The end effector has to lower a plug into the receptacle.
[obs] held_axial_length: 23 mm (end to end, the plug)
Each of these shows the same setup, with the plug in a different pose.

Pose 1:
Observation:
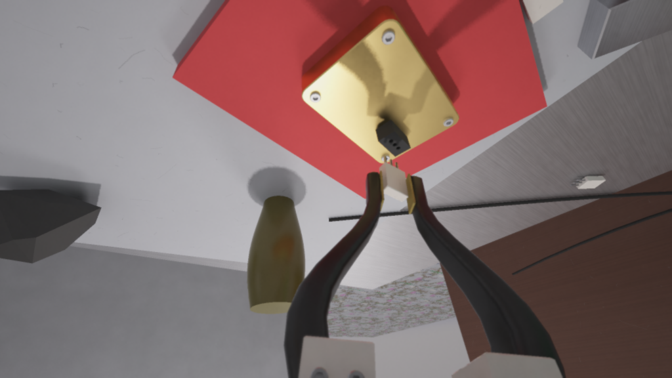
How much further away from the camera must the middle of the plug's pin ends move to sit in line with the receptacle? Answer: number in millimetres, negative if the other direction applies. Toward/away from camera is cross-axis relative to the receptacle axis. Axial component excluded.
-1.4

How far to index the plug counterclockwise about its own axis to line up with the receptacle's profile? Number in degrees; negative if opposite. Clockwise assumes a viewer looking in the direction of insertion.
-19

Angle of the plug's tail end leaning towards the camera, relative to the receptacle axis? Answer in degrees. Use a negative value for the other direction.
12
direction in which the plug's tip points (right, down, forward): [0.06, -0.70, 0.71]

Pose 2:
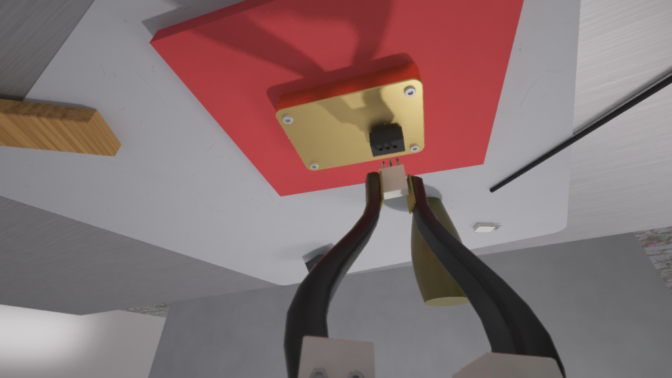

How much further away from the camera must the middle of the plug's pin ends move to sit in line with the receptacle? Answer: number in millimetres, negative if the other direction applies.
-2.2

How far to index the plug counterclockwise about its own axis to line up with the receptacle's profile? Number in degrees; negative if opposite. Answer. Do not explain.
-3

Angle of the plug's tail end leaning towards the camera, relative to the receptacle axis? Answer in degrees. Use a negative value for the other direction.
14
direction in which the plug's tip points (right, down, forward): [0.04, -0.68, 0.73]

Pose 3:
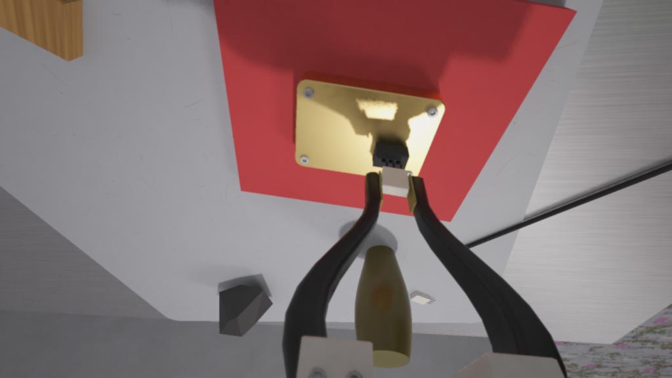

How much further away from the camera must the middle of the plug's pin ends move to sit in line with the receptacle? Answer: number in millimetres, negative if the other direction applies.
-1.7

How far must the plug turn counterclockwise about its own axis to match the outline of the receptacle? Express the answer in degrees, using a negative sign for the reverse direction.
-2

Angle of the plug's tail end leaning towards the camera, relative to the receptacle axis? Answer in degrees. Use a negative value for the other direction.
8
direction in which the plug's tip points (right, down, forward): [0.16, -0.55, 0.82]
